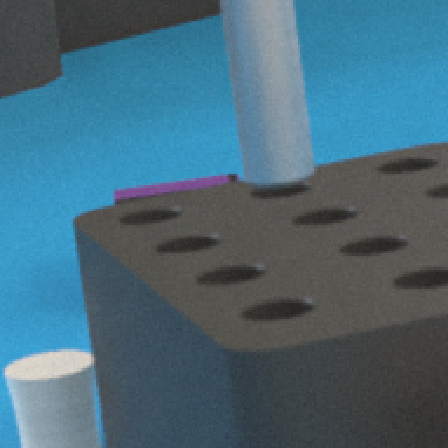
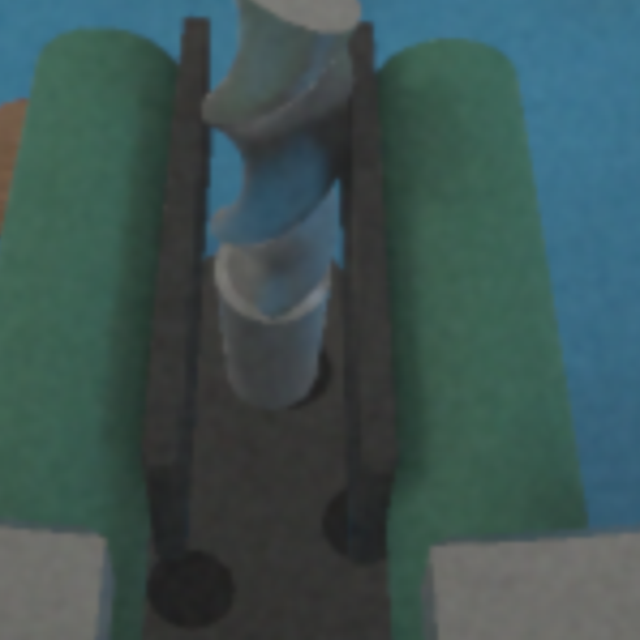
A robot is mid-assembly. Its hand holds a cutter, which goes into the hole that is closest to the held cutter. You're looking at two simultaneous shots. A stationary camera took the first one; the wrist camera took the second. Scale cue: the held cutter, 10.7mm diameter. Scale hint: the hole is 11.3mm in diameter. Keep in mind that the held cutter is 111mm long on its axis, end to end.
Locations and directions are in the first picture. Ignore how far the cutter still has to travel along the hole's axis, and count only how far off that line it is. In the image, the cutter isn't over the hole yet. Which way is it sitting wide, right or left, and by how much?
Right, 3 mm

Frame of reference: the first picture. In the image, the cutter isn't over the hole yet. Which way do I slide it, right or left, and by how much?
Left, 3 mm

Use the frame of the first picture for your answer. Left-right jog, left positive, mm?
3 mm

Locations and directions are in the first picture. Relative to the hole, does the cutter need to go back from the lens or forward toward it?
Forward toward the lens, 4 mm.
